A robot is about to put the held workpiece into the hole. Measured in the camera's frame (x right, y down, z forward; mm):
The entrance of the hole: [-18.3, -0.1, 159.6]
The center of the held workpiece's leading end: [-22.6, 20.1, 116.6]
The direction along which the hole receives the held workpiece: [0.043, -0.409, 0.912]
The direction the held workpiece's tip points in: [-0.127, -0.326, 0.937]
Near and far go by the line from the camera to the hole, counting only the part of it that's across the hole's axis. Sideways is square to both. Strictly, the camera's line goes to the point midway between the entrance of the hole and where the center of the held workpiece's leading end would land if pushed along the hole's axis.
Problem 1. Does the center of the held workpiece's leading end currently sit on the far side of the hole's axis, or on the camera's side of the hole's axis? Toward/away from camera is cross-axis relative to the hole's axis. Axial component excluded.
Far side
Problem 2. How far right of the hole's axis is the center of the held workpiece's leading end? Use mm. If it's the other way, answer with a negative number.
-1.8
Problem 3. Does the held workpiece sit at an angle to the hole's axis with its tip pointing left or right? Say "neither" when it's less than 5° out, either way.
Left
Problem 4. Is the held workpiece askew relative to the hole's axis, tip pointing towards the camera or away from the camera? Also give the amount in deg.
Away, 8°
